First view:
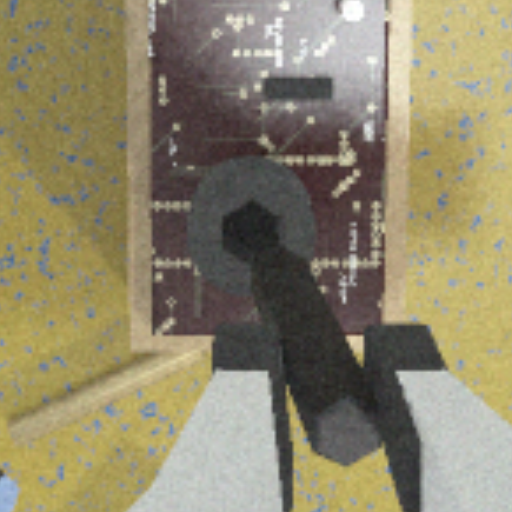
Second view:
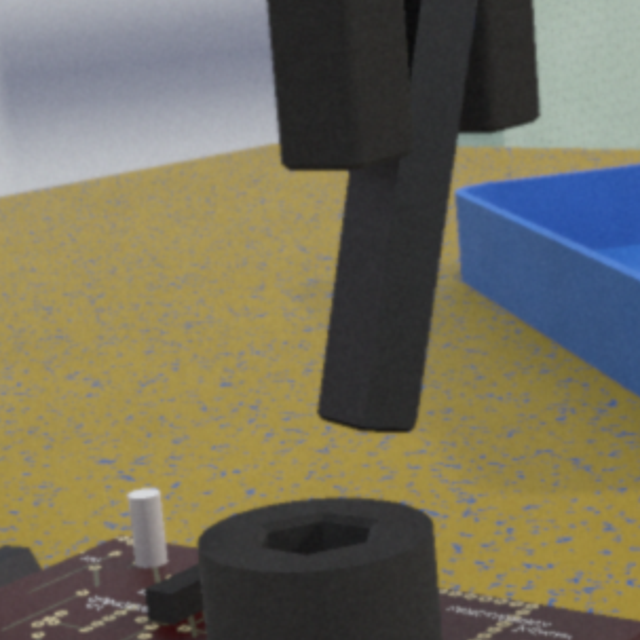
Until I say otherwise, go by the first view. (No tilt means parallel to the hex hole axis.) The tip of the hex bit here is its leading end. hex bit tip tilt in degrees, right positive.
-9
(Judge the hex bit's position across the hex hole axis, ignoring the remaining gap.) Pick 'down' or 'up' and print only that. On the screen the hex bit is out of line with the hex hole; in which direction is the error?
down
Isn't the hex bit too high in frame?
No
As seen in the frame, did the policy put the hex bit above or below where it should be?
Below
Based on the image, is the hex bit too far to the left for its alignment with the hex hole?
No
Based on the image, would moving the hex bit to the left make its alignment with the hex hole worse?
No
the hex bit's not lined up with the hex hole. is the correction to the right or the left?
to the left
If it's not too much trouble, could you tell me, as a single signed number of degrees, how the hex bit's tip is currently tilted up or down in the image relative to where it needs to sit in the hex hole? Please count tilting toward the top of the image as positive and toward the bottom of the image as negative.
+9°
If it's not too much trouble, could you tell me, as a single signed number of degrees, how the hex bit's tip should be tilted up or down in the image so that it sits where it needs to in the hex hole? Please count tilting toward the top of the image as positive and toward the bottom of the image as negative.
-9°
